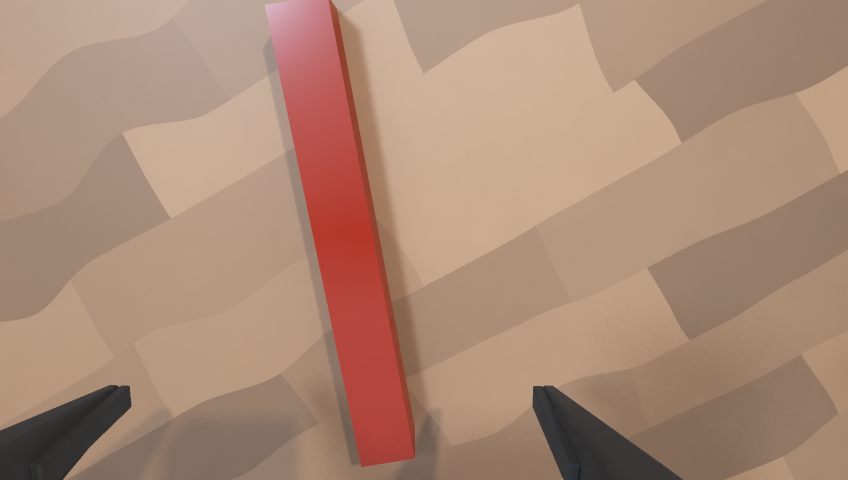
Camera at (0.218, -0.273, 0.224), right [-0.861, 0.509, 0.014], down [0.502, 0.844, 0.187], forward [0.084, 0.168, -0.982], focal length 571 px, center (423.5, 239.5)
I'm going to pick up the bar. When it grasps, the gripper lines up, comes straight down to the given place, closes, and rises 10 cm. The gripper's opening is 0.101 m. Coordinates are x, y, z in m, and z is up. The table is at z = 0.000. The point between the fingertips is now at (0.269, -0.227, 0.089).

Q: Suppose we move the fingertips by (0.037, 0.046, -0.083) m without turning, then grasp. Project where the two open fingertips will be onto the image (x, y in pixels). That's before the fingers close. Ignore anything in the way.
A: (222, 436) and (467, 435)

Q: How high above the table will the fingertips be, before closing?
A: 0.007 m

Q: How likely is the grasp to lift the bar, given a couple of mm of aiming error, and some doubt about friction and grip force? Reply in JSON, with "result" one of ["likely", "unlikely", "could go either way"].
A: {"result": "likely"}

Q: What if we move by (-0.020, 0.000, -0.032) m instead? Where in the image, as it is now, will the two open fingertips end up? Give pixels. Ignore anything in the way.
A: (236, 316) and (567, 317)

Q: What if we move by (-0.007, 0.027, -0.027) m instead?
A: (246, 416) and (575, 416)

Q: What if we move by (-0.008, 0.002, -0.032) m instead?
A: (206, 340) and (536, 341)
